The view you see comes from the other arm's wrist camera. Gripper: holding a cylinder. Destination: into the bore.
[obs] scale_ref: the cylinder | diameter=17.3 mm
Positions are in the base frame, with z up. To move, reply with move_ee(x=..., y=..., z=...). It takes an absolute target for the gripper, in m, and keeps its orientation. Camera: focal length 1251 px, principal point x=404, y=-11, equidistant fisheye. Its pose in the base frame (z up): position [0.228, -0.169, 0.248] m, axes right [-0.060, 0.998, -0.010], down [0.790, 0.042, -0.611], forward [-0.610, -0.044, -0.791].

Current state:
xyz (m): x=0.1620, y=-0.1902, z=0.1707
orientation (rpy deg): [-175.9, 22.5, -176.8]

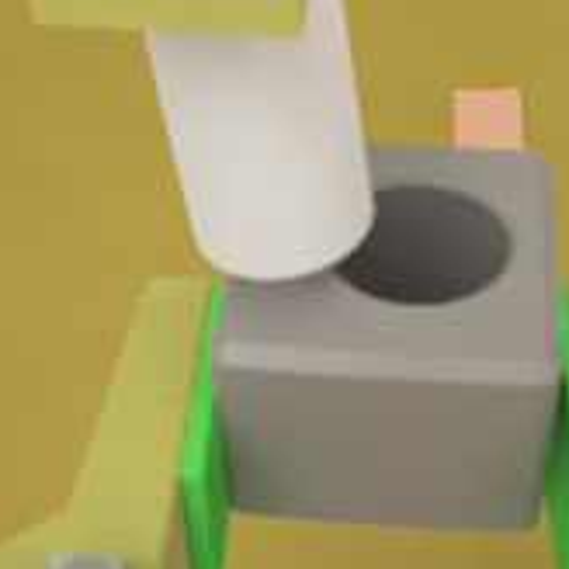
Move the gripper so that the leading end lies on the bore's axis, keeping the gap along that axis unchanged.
move_ee(x=0.1610, y=-0.1773, z=0.1703)
